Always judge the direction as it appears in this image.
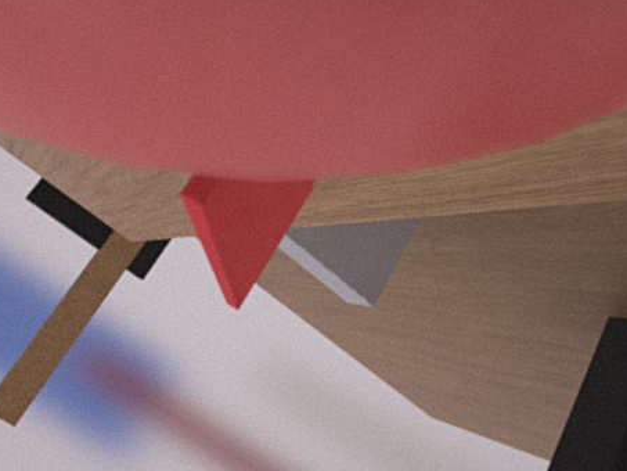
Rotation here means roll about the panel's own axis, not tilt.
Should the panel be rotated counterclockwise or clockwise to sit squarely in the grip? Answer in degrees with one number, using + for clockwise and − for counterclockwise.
-29

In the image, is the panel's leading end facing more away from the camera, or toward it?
Away

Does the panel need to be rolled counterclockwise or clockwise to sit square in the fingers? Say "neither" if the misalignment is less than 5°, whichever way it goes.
Counterclockwise
